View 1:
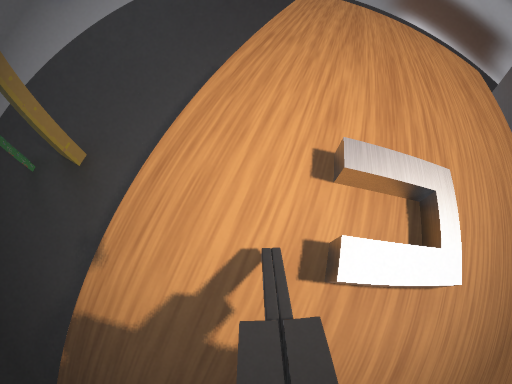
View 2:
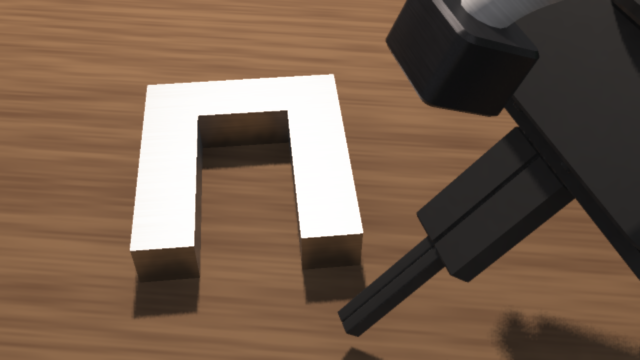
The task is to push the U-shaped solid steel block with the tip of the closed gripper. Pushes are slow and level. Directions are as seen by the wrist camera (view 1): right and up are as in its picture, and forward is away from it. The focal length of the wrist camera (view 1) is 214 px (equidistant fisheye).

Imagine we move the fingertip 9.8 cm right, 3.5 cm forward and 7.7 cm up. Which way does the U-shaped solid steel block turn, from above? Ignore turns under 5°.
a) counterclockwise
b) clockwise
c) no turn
b
